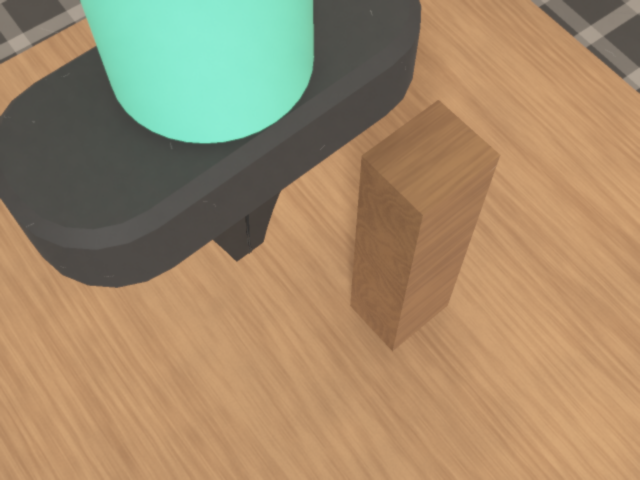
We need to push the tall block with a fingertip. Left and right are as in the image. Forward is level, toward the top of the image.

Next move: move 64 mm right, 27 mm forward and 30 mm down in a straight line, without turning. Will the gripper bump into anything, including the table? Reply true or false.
true
